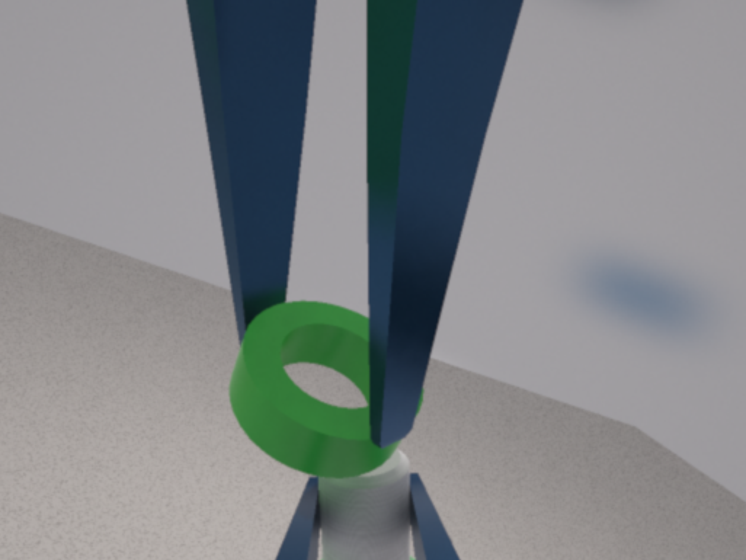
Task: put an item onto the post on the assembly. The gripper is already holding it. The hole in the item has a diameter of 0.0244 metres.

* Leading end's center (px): (318, 402)
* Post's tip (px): (363, 456)
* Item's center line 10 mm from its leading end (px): (332, 371)
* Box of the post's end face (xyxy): [325, 439, 400, 476]
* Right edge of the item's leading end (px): (400, 419)
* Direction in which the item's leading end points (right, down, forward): [-0.34, 0.74, 0.58]
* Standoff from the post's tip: 17.7 mm
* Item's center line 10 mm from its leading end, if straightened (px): (316, 360)
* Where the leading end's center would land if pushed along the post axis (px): (321, 473)

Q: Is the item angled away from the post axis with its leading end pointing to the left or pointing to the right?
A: Left

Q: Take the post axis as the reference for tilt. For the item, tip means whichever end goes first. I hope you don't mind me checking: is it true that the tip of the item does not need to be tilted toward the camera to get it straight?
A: No

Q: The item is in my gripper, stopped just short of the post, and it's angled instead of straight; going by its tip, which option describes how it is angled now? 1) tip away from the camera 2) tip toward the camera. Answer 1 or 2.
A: 1

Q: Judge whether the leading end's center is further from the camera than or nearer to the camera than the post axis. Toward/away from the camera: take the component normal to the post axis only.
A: Nearer

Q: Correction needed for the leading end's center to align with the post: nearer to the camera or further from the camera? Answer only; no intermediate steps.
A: Further

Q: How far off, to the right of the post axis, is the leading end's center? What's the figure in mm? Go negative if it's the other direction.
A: -9.9

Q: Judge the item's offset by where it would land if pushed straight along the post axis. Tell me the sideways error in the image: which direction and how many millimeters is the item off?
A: Left, 9.9 mm
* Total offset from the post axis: 12.0 mm
